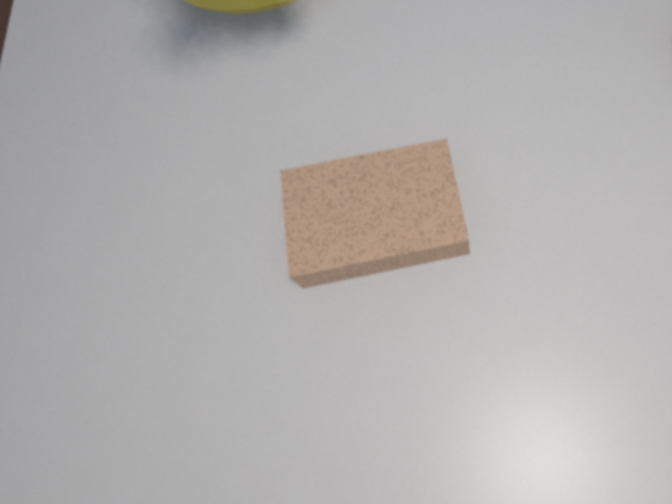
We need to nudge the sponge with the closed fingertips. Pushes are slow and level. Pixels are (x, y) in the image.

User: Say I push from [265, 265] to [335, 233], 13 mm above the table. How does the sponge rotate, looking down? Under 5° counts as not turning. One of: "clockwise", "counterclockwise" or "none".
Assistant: none
